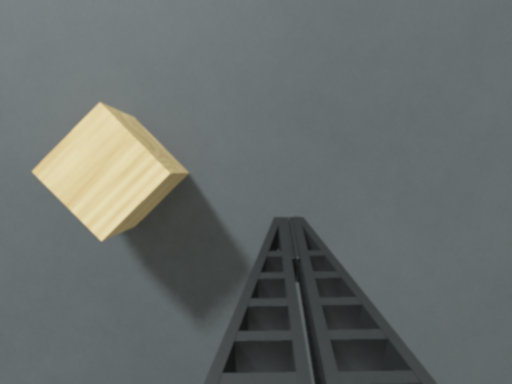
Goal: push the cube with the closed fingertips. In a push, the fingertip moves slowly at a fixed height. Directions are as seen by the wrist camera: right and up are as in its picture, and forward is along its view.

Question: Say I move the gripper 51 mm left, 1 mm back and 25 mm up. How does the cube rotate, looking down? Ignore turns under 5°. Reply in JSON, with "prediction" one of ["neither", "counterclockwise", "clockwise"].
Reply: {"prediction": "counterclockwise"}
